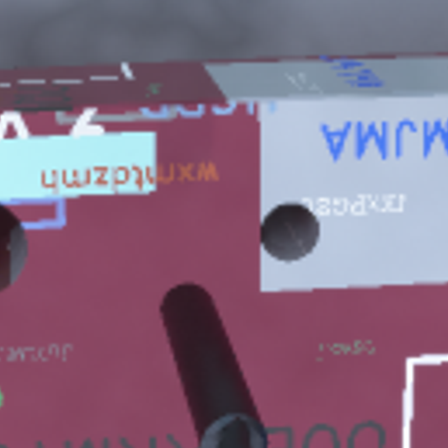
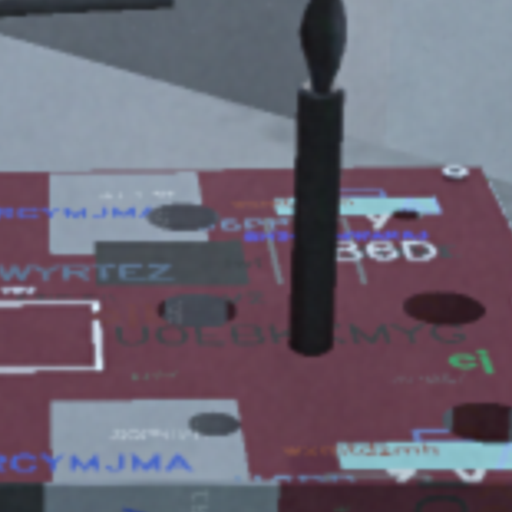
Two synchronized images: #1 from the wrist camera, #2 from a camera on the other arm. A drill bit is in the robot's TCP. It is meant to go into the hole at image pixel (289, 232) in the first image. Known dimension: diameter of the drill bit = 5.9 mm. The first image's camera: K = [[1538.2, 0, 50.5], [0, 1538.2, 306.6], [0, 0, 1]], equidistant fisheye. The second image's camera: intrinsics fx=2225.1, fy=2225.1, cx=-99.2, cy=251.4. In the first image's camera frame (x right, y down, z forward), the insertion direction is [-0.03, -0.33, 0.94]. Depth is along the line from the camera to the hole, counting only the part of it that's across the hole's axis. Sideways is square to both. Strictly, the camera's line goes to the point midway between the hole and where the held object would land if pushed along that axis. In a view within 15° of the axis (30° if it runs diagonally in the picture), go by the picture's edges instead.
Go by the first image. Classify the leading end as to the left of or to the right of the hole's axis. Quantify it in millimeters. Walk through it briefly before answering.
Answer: Leading end at (186, 307), hole at (289, 232)
Gap along the axis ≈ 8.3 mm
Pushed straight in, it lands at (178, 282)
Its miss has a component of 122.6 px left
Scale that way ≈ 8.82 px/mm
Offset = 122.6 / 8.82 = 13.9 mm
Answer: Left, 13.9 mm

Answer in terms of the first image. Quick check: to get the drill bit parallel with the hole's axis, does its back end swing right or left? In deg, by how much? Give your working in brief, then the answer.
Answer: Leading end at (186, 307)
30 mm back along its center line: (225, 417)
If it were straight, that would be at (225, 417)
The difference has a component of 0.0 px right
At about 11.08 px/mm, that's 0.0 / 11.08 = 0.0 mm
Its back end leans asin(0.0 / 30) = 0° that way
Answer: 0°

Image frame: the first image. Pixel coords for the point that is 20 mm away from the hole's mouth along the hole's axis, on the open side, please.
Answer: (325, 289)

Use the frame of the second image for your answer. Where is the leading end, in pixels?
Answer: (310, 348)

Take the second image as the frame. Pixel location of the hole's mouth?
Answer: (214, 424)

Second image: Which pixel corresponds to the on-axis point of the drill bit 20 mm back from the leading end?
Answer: (316, 208)

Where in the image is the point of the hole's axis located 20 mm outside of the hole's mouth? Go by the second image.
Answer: (217, 285)

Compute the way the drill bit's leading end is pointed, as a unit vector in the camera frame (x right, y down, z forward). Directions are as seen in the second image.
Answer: [0.04, 0.92, 0.40]

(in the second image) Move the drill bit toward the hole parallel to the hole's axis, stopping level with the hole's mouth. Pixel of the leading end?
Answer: (308, 405)

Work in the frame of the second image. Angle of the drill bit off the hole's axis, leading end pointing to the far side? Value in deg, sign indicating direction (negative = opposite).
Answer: 0
